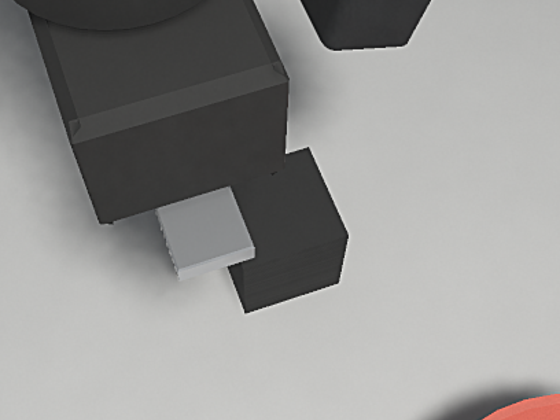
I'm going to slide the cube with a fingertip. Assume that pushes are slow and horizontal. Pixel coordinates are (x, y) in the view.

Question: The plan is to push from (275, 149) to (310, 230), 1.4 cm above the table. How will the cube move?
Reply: It slides, and turns clockwise by about 40° (seen from above).

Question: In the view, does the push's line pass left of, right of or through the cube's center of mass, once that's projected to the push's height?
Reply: Right of it

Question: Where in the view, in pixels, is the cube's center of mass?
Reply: (276, 232)
